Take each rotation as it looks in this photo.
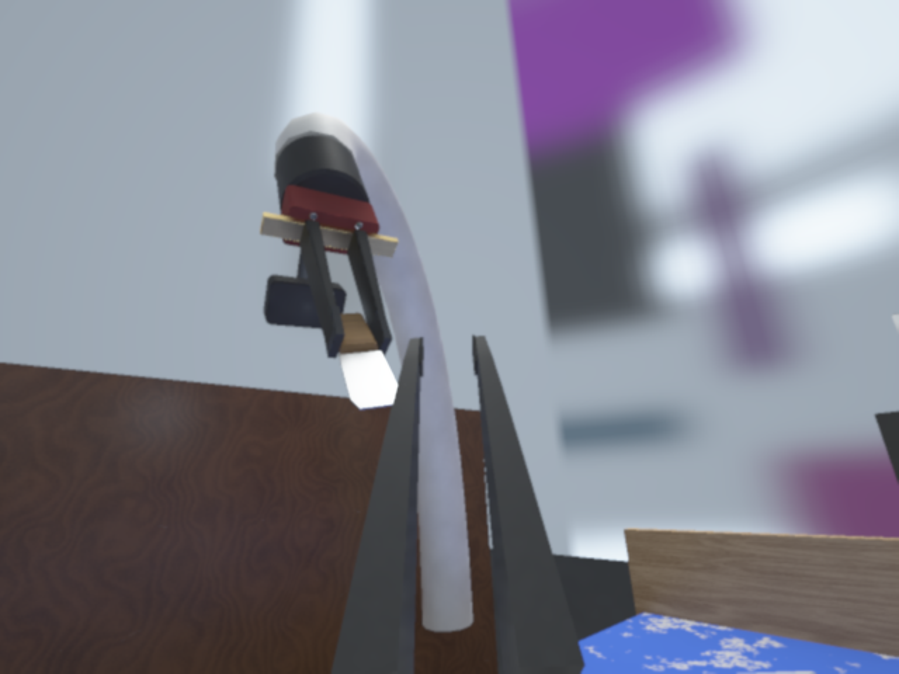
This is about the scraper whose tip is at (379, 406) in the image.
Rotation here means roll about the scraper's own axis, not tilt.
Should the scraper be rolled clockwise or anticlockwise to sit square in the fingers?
clockwise
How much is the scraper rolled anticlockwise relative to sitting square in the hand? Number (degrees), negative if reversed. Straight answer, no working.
+13
